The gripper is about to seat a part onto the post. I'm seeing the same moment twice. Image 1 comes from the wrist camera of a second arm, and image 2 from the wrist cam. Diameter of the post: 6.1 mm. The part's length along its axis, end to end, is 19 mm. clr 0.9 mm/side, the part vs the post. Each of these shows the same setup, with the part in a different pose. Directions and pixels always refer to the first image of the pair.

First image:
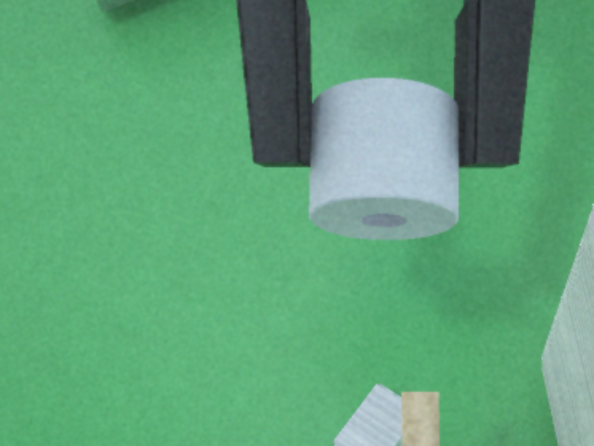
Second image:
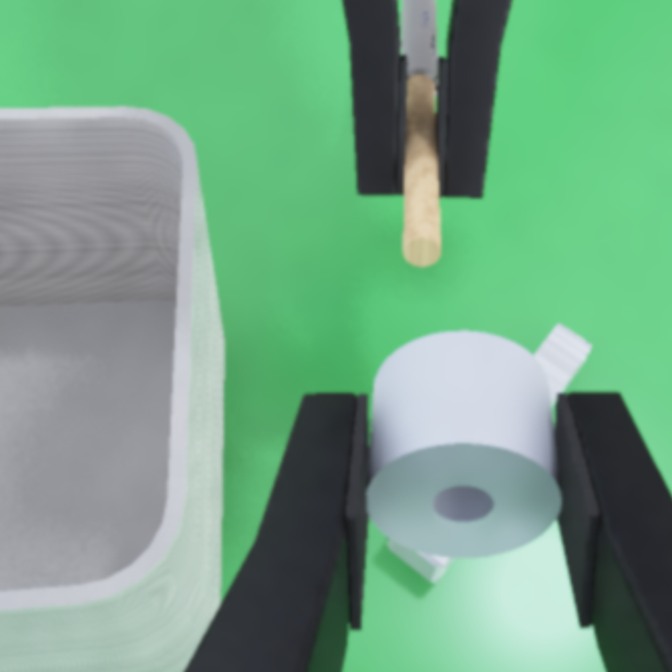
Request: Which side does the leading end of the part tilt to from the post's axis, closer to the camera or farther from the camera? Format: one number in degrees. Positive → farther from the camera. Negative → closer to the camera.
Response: -2
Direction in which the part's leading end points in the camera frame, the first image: [-0.01, 0.99, -0.11]

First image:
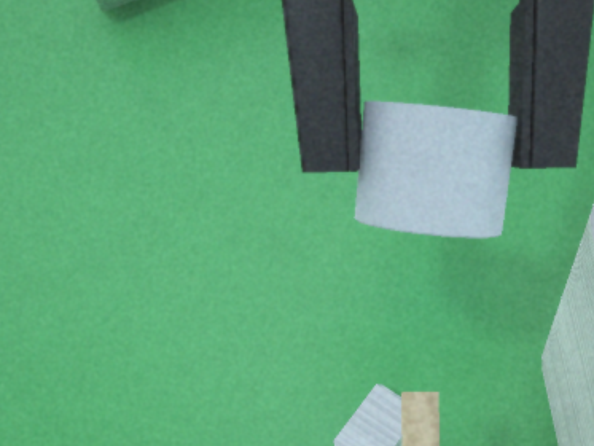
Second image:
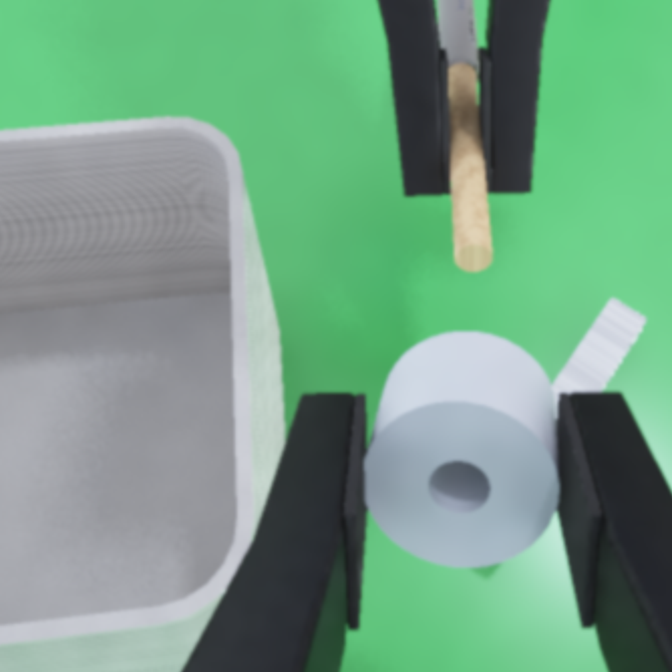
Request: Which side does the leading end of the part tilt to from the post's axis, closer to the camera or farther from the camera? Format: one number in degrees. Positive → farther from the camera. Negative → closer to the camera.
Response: 20
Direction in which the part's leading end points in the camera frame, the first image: [-0.10, 0.95, 0.28]

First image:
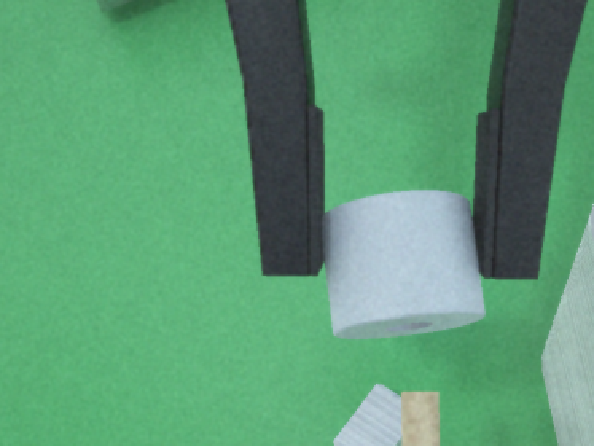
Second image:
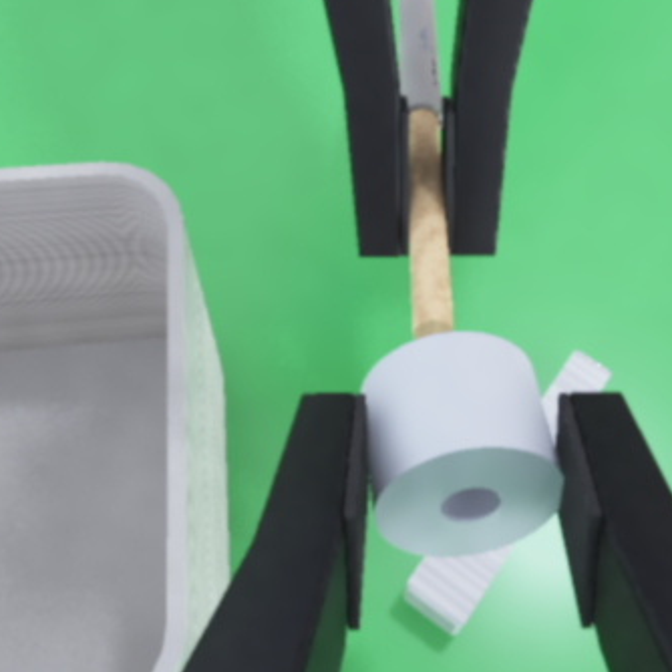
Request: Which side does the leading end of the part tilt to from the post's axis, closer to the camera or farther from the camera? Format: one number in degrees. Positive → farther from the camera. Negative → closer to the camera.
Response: 0
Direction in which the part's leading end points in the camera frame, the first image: [0.12, 0.99, -0.07]

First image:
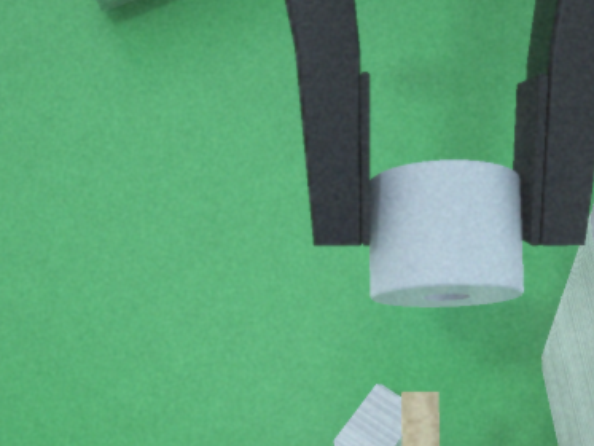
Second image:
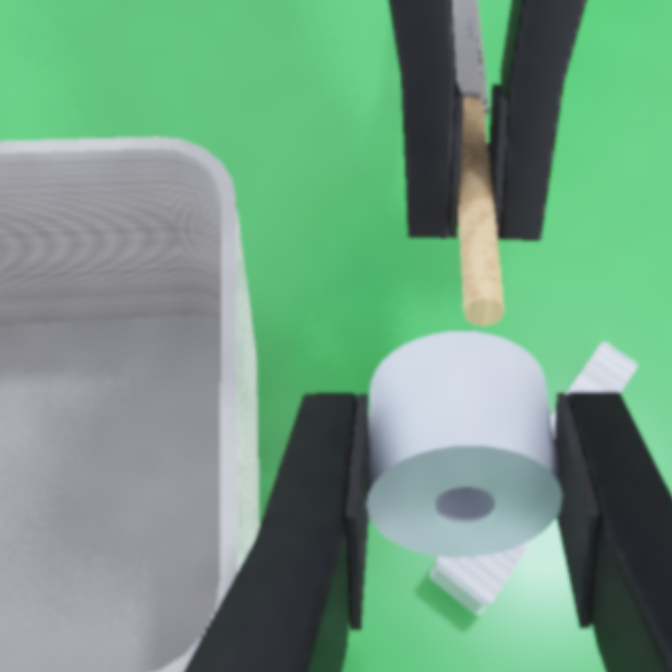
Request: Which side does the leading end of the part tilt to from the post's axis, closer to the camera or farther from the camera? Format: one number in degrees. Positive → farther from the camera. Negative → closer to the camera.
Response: 1
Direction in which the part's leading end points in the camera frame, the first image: [0.03, 1.00, -0.05]
